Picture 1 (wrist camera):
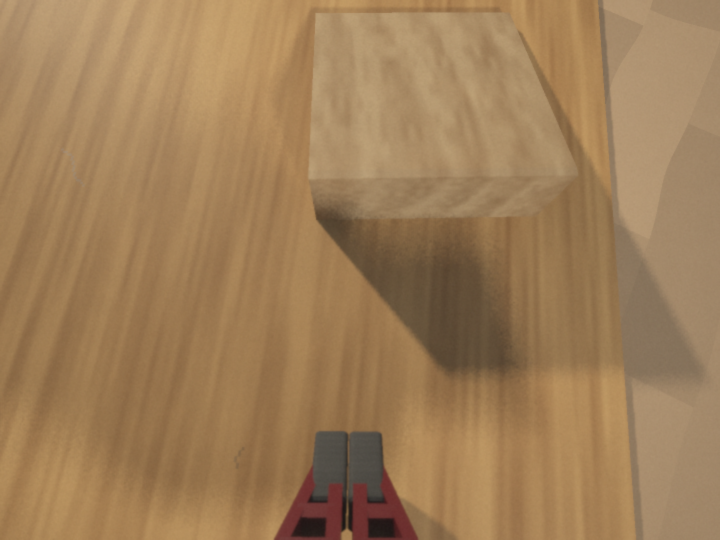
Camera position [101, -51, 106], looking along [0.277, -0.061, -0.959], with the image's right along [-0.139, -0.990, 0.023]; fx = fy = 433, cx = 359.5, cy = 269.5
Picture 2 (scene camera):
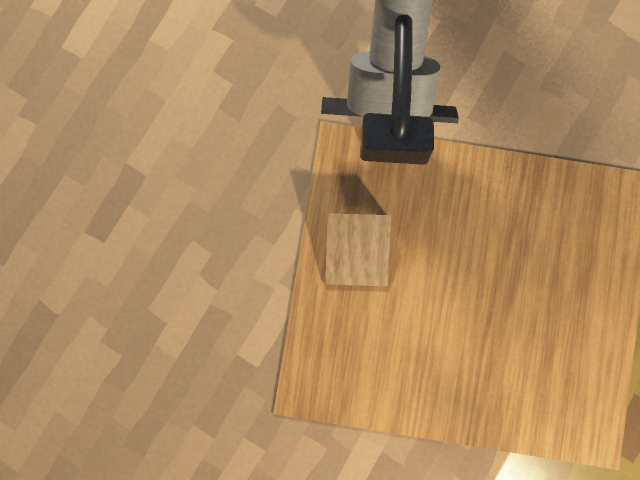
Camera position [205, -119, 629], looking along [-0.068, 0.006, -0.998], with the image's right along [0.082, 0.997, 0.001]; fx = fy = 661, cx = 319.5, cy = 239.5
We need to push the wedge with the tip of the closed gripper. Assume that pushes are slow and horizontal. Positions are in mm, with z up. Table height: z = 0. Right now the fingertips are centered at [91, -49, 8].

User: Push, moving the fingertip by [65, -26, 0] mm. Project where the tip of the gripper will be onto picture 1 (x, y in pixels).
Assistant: [417, 162]

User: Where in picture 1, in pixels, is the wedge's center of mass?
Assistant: [425, 120]

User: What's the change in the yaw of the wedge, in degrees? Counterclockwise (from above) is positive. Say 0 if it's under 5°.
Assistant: 0

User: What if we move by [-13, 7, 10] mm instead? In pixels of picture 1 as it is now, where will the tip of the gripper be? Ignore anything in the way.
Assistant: [316, 535]

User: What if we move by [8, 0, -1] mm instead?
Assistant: [345, 408]

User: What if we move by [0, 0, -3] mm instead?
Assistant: [348, 445]
